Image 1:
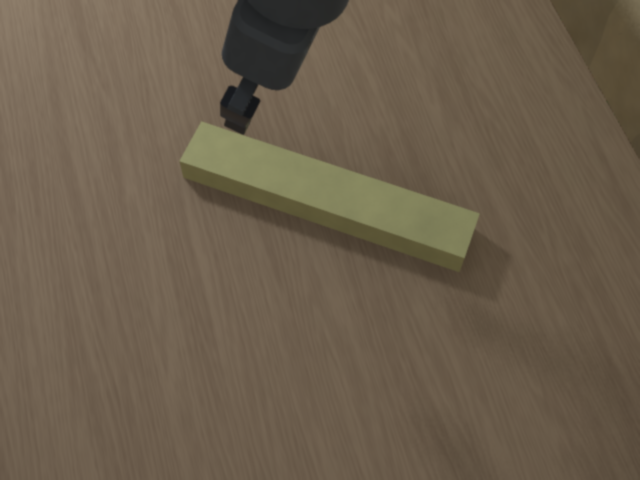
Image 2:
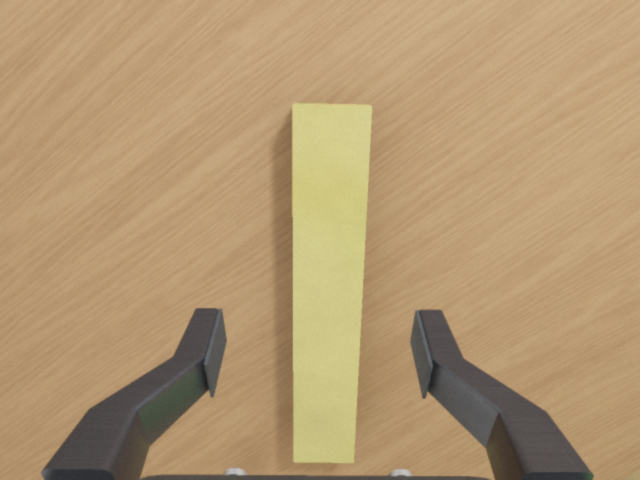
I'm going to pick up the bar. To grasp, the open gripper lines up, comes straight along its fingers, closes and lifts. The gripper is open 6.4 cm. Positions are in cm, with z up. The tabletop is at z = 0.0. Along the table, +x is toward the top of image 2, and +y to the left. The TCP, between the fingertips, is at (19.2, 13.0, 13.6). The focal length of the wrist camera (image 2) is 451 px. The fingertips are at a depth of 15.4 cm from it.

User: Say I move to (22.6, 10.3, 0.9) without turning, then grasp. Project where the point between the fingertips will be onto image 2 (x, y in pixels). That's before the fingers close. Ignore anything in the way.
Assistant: (366, 165)

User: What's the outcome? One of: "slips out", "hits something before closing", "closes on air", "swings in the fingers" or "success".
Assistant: hits something before closing
